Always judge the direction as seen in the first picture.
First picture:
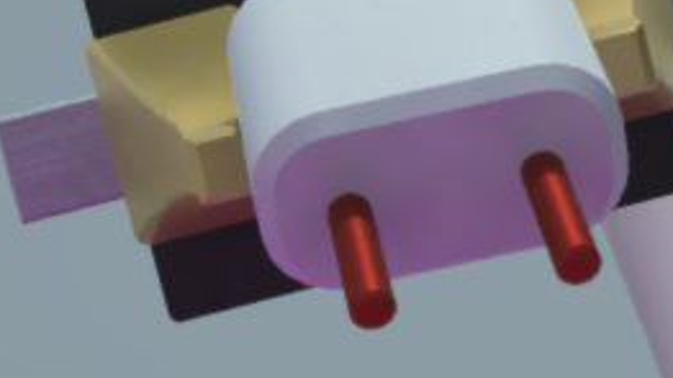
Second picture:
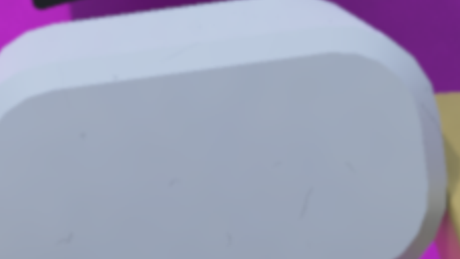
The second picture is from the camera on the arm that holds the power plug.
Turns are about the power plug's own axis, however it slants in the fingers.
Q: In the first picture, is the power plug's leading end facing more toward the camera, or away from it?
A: toward

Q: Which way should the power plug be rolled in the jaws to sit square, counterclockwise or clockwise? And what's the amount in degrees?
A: counterclockwise, 2.7 degrees
